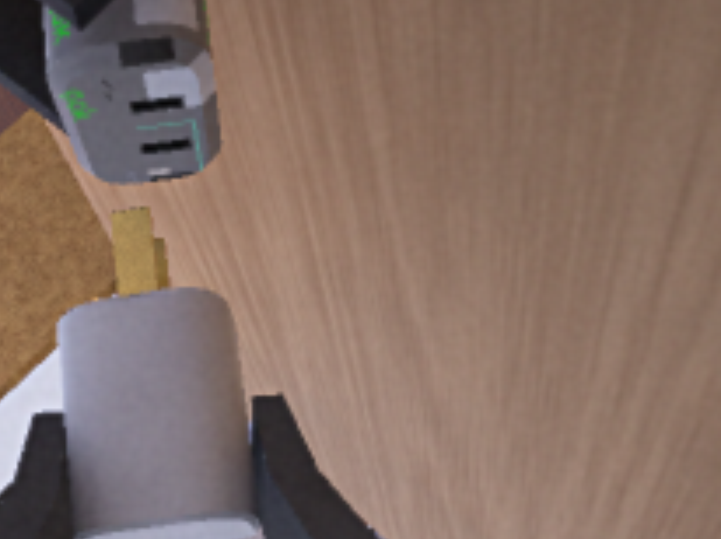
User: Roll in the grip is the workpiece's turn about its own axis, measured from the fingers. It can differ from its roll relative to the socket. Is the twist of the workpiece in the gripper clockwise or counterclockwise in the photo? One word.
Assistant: counterclockwise
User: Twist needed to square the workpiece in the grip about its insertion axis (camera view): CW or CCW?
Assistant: CW
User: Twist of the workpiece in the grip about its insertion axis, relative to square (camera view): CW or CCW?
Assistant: CCW
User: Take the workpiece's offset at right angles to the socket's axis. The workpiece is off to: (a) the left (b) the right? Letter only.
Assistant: a
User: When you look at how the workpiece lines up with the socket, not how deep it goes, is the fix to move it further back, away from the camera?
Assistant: No
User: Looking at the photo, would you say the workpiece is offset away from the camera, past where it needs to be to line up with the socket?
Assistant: Yes
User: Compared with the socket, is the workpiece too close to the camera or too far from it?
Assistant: Too far
